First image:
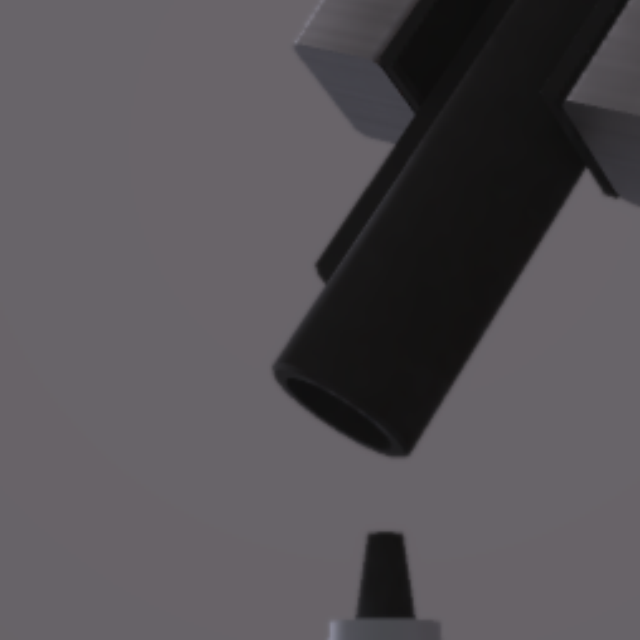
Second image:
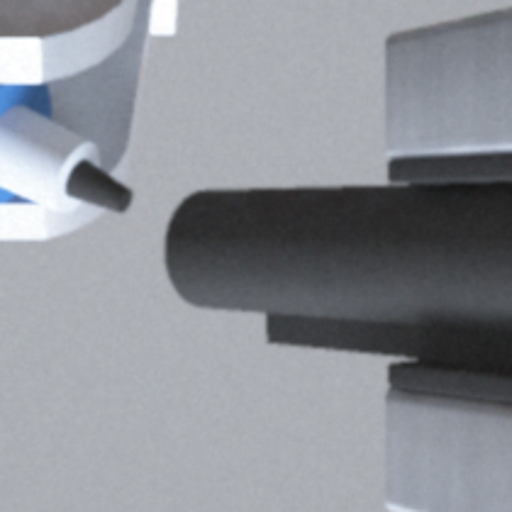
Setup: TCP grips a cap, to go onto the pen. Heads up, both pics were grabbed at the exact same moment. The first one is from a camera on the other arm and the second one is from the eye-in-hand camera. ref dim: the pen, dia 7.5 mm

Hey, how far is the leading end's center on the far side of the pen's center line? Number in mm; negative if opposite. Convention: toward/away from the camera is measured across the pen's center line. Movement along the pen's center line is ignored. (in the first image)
-2
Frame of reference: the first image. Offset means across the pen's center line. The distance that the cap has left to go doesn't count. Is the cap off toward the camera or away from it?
toward
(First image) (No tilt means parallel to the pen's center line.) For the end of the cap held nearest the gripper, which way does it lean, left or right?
right
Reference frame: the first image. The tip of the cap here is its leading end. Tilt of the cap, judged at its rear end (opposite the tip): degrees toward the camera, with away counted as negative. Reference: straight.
-3.5°
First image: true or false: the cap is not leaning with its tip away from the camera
true
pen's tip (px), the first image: (385, 534)
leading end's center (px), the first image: (338, 414)
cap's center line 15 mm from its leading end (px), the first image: (459, 224)
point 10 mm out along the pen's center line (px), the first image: (385, 375)
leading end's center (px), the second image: (204, 248)
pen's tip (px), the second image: (126, 201)
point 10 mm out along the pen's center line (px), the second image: (224, 249)
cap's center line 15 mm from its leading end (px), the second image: (343, 252)
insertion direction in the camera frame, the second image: [-0.81, -0.40, 0.42]
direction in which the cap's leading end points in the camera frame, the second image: [-0.65, 0.00, 0.76]
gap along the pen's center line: 7 mm
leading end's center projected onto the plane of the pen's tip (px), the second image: (136, 215)
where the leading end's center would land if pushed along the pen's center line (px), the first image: (337, 531)
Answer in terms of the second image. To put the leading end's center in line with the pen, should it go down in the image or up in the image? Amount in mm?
1 mm up
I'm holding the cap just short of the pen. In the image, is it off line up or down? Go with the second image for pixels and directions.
down
